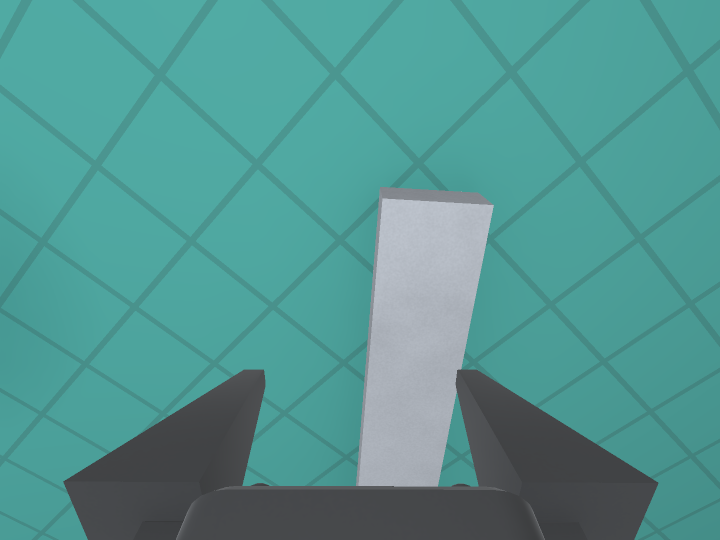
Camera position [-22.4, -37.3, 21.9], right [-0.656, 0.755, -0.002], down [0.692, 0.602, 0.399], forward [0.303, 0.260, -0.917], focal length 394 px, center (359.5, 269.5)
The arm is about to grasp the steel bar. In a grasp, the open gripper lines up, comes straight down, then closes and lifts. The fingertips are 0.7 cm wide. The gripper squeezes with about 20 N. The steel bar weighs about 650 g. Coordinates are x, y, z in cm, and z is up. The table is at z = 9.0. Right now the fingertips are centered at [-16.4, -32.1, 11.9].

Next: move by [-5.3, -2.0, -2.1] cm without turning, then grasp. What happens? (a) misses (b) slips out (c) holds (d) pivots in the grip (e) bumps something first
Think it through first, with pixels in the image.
Open fingertips: [328, 193] and [522, 193]
Their height above the table: 0.8 cm
Way in: clear.
The fingers overlap it by 0.9 cm from their tips.
Width at the pads: 3.2 cm
Once gripped, the pads press on it head-on.
Weight: about 650 g
Center of mass: [406, 393], 7.7 cm horizontally from the middle of where it's gripped
That's more twist than the pads can resist.
Answer: d

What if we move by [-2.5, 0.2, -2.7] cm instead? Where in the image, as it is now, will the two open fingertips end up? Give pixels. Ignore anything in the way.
[326, 287] and [493, 287]
